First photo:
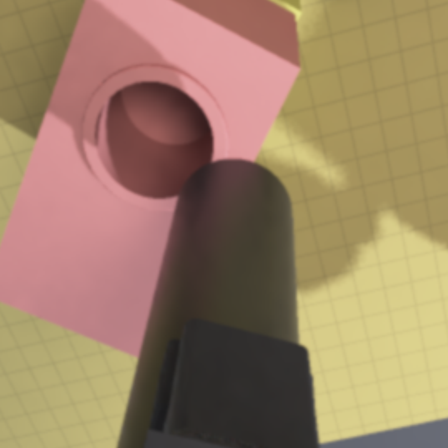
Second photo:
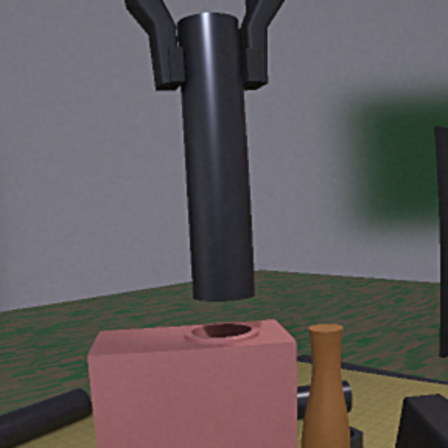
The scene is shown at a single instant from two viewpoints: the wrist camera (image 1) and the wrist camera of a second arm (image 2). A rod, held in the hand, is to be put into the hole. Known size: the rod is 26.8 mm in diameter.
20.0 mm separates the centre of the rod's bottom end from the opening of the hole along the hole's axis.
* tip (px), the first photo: x=234, y=215
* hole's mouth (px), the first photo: x=154, y=142
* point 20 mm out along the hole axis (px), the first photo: x=143, y=171
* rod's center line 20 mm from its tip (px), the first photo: x=230, y=253
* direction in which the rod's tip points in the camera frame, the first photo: [-0.01, -0.57, 0.82]
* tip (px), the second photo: x=224, y=295
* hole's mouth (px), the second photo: x=221, y=330
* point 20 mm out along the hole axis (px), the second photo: x=219, y=288
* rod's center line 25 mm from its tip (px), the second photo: x=221, y=237
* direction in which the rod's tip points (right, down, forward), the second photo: [0.06, 0.99, 0.09]
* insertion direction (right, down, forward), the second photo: [0.06, 0.99, 0.09]
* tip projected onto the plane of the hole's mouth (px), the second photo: x=226, y=341
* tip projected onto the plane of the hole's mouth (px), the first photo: x=237, y=183
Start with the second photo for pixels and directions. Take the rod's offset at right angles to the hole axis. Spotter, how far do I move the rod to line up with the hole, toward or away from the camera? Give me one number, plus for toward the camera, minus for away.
-22.1 mm
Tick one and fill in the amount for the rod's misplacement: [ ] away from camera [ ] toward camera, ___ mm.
Toward camera, 22.1 mm
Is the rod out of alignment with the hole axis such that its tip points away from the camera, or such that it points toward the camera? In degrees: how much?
0°
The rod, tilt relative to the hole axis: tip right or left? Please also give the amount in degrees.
0°
